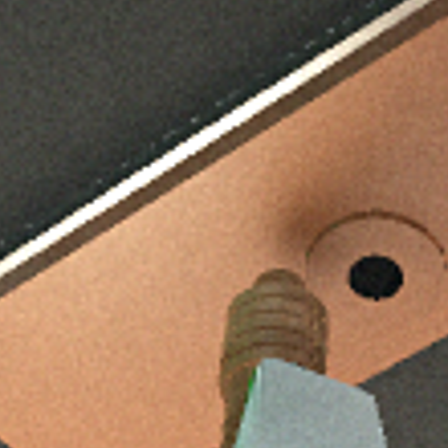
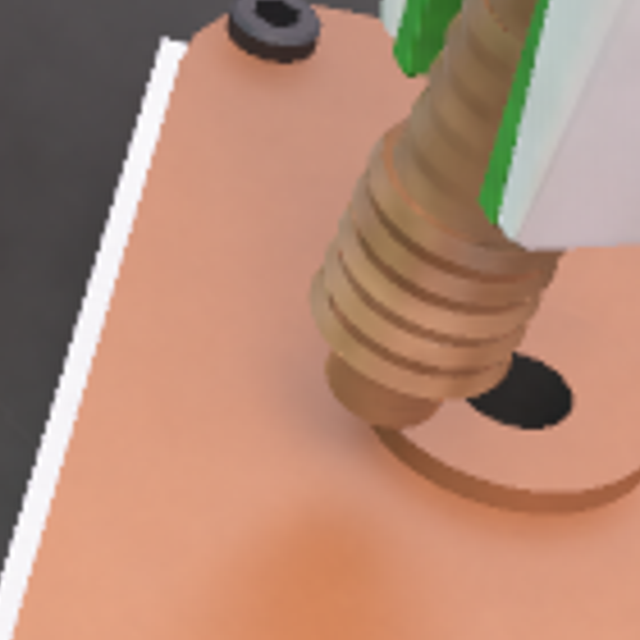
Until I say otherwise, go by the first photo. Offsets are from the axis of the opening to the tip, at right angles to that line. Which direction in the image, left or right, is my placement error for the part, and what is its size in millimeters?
Left, 12.6 mm
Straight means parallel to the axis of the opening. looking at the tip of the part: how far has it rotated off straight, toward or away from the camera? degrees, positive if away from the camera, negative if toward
-7°
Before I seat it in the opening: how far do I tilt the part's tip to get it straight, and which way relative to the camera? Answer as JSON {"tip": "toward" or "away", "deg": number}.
{"tip": "away", "deg": 7}
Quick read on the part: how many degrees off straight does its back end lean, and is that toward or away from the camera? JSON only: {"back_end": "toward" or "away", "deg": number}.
{"back_end": "away", "deg": 7}
